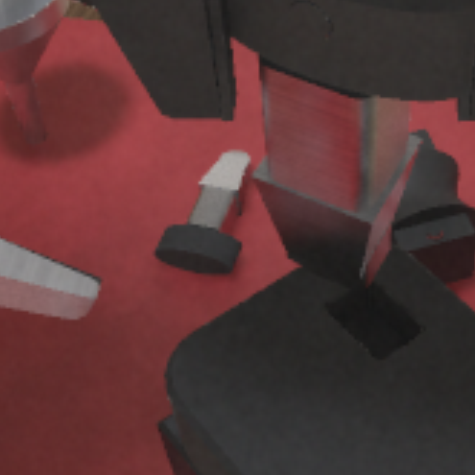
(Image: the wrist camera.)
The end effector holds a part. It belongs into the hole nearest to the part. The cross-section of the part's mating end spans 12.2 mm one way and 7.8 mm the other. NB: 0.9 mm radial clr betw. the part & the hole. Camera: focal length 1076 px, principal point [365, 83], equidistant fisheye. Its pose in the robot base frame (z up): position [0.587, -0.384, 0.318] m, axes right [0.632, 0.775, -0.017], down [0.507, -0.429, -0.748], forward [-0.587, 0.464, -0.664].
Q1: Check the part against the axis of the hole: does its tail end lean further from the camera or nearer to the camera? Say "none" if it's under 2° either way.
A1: Nearer

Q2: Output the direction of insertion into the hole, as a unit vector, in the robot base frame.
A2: [0.00, 0.00, -1.00]

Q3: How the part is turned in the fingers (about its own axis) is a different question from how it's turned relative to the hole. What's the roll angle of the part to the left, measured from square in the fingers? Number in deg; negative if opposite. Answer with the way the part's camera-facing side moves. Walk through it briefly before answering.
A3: Across its tip, its midline runs from [322, 266] to [355, 280]
Square in the fingers, that would run from [320, 273] to [357, 273]
So it's rolled about 25° to the left
So: 25

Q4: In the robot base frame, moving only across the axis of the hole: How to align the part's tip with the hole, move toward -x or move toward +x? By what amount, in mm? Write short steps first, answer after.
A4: Move to the right ≈ 5.2 mm, along [0.60, 0.80, 0.00]
Move further from the camera ≈ 6.5 mm, along [-0.80, 0.60, 0.00]
x: 5.2 × 0.6 + 6.5 × -0.8 = -2.1 mm
So: -x, 2.1 mm

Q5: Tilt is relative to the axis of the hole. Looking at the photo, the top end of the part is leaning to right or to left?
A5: right

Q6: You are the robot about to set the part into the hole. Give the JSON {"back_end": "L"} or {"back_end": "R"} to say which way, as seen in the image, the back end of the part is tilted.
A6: {"back_end": "R"}

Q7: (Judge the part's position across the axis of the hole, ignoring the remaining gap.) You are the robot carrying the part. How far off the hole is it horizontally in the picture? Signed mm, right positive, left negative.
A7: -5.2 mm

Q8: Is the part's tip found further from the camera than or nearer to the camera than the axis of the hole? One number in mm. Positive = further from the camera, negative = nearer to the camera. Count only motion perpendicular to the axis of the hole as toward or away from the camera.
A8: -6.5

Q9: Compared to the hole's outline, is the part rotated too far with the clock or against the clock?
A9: against

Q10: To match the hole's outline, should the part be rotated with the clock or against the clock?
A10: with

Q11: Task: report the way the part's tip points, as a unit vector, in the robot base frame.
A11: [-0.09, 0.03, -1.00]

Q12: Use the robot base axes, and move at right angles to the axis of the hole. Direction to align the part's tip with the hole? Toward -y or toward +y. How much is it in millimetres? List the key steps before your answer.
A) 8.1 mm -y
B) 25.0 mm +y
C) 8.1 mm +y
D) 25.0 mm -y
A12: Move to the right ≈ 5.2 mm, along [0.60, 0.80, 0.00]
Move further from the camera ≈ 6.5 mm, along [-0.80, 0.60, 0.00]
y: 5.2 × 0.8 + 6.5 × 0.6 = 8.1 mm
So: C
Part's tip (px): [338, 273]
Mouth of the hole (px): [374, 317]
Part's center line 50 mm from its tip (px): [337, 14]
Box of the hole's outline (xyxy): [324, 276, 425, 360]
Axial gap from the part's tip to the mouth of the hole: 19.9 mm
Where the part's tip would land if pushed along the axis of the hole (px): [343, 351]
